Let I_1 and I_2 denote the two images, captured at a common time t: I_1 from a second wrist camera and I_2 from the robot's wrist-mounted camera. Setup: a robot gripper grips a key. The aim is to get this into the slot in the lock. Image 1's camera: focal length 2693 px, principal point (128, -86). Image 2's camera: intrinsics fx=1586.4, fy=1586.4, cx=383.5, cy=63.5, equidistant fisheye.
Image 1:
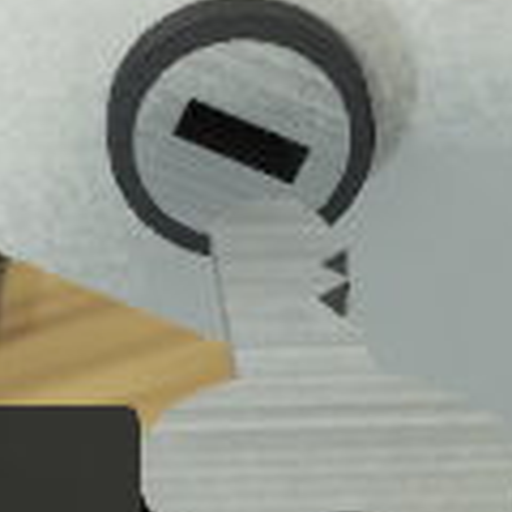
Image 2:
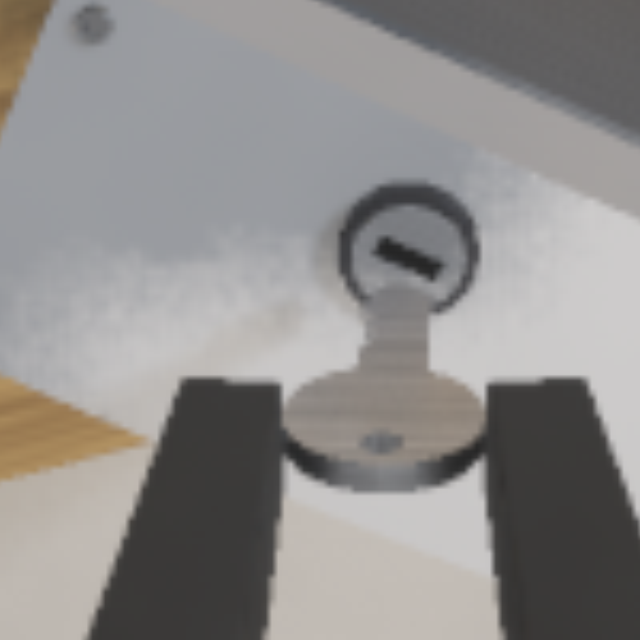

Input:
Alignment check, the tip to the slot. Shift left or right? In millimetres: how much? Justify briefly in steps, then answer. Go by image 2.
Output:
Tip at (397, 292), slot at (408, 258)
Gap along the axis ≈ 10.1 mm
Pushed straight in, it lands at (398, 257)
Its miss has a component of 9.8 px left
Scale that way ≈ 8.33 px/mm
Offset = 9.8 / 8.33 = 1.2 mm
Answer: Right, 1.2 mm
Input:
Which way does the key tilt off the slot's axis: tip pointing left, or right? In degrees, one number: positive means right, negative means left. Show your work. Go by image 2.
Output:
Tip at (397, 292)
30 mm back along its center line: (384, 419)
If it were straight, that would be at (393, 421)
The difference has a component of 8.5 px left
At about 10.33 px/mm, that's 8.5 / 10.33 = 0.8 mm
Its back end leans asin(0.8 / 30) = 2° that way, so its tip points right
Answer: 2
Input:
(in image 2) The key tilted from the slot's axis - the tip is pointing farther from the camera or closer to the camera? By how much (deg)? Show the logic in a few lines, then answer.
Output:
If it were straight, the key would be seen about 25° from end-on
It's seen about 25° from end-on
Its back end leans 25 - 25 = 0°
Answer: 0 degrees
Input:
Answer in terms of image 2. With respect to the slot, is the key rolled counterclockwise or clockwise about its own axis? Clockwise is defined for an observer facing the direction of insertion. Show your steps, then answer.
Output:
Across its tip, its midline runs from (387, 292) to (407, 292)
Matched to the slot, that would run from (388, 288) to (406, 296)
So it's rolled about 25° counterclockwise
Answer: Counterclockwise
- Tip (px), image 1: (271, 213)
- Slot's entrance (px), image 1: (241, 141)
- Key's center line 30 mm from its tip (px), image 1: (331, 480)
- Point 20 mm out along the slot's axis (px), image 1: (263, 286)
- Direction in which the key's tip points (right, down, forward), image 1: [-0.05, -0.34, 0.94]
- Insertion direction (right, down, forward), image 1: [-0.02, -0.33, 0.94]
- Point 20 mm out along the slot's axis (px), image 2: (407, 332)
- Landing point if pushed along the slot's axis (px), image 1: (260, 143)
